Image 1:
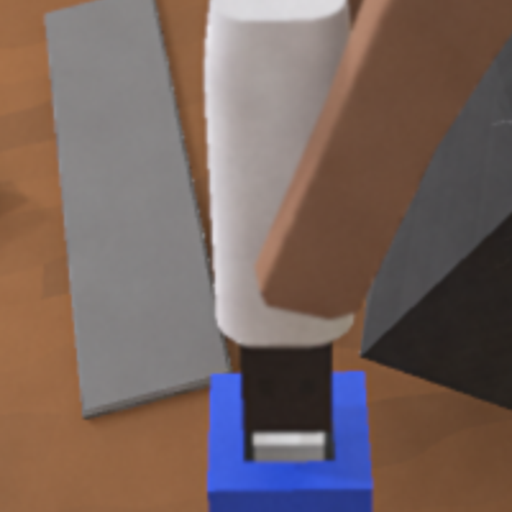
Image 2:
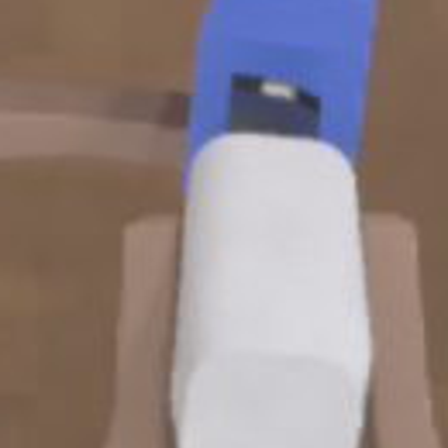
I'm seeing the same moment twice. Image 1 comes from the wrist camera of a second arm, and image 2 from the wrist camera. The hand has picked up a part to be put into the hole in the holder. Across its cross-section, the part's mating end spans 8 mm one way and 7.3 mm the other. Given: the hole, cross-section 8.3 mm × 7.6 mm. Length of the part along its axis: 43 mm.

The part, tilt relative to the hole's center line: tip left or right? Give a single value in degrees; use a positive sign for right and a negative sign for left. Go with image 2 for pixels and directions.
-6.2
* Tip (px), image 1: (287, 407)
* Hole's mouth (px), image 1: (288, 429)
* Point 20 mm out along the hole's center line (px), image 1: (285, 269)
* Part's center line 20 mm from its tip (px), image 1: (283, 227)
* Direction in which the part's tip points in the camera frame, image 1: [0.03, 0.86, 0.52]
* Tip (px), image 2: (268, 138)
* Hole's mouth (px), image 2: (272, 125)
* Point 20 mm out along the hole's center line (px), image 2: (244, 233)
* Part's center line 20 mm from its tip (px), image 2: (269, 254)
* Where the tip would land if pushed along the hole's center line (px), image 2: (272, 124)
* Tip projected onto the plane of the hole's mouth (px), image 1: (287, 429)
